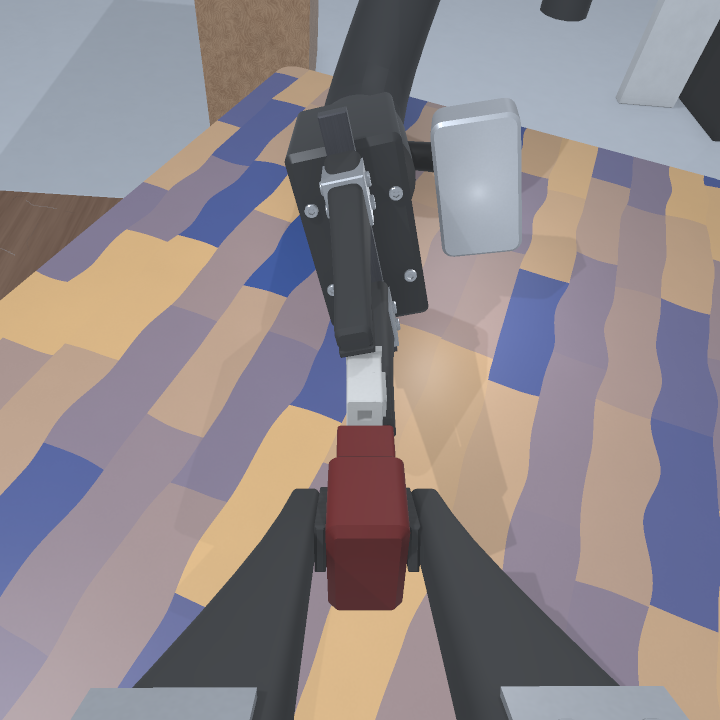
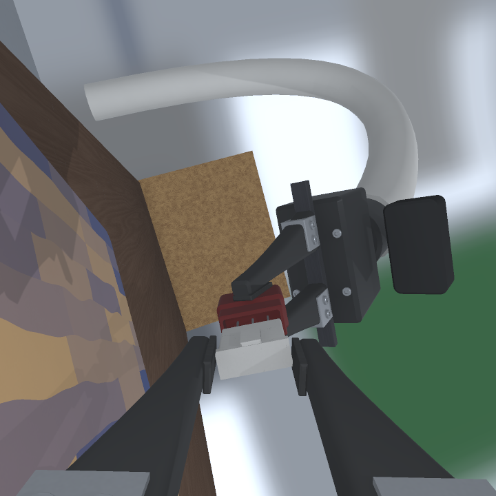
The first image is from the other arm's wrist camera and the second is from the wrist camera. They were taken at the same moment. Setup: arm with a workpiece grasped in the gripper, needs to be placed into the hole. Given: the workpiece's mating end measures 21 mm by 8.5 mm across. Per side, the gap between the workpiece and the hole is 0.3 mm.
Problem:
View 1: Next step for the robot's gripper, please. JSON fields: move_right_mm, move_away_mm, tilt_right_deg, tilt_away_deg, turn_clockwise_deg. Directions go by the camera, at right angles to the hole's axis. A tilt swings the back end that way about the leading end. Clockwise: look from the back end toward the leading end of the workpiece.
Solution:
{"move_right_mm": -0.1, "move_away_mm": 0.0, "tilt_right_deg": 0, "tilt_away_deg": 0, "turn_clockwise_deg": 0}

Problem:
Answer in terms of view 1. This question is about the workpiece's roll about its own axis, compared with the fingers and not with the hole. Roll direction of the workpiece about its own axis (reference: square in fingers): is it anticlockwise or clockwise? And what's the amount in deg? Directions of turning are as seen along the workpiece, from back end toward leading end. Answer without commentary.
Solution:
anticlockwise, 13°
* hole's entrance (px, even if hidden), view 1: (364, 463)
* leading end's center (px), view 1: (364, 433)
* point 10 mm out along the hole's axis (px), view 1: (363, 431)
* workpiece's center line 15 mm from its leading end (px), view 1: (363, 392)
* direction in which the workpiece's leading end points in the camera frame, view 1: [0.01, 0.62, -0.79]
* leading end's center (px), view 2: (253, 334)
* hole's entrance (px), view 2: (253, 326)
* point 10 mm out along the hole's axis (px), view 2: (253, 336)
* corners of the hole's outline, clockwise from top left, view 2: (222, 320), (279, 309), (283, 332), (227, 343)
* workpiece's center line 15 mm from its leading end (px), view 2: (253, 352)
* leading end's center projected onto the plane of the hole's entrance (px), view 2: (252, 325)
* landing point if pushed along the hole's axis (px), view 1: (364, 463)
